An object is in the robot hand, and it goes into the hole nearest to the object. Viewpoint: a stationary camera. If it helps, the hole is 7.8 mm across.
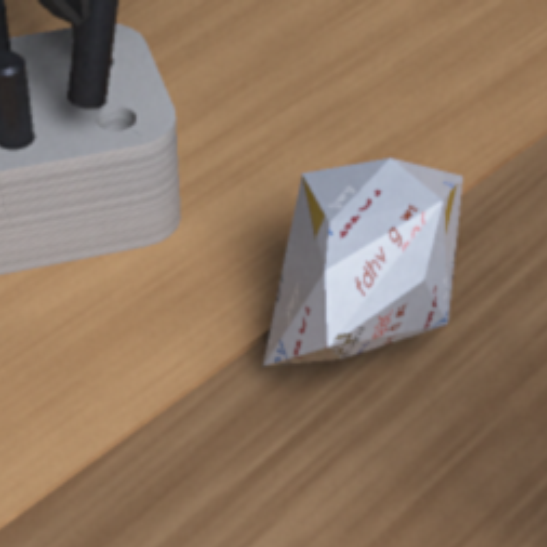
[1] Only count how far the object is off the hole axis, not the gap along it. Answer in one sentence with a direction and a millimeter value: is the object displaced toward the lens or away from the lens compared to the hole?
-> It is displaced 5.5 mm toward the lens.
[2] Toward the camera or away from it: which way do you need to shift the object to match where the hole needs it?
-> Away
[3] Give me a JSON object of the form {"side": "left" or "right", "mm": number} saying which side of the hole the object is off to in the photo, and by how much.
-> {"side": "left", "mm": 5.4}
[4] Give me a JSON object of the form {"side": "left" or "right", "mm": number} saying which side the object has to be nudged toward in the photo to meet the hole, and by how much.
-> {"side": "right", "mm": 5.4}
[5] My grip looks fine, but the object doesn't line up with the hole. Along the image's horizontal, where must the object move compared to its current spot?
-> To the right of it.
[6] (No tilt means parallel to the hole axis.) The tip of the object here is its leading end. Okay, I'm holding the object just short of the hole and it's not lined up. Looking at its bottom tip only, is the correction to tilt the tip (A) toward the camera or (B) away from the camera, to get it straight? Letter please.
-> B
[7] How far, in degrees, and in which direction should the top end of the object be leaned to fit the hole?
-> 12° to the left
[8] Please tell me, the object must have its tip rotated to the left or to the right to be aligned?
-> To the right.
